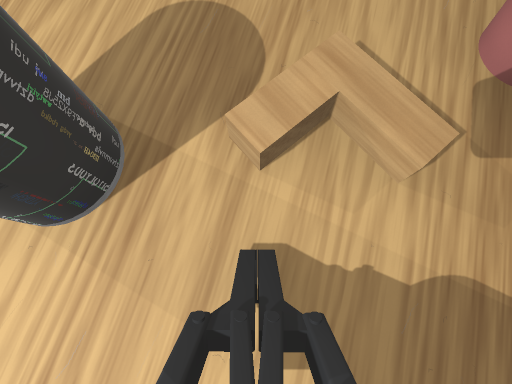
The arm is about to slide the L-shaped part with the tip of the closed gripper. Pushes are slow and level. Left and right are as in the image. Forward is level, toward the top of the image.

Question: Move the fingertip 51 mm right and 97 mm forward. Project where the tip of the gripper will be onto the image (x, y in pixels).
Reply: [341, 91]

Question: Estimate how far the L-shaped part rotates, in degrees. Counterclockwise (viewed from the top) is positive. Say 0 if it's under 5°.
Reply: 0

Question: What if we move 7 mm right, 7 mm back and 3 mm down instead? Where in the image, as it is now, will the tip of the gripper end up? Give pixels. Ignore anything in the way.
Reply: [271, 273]
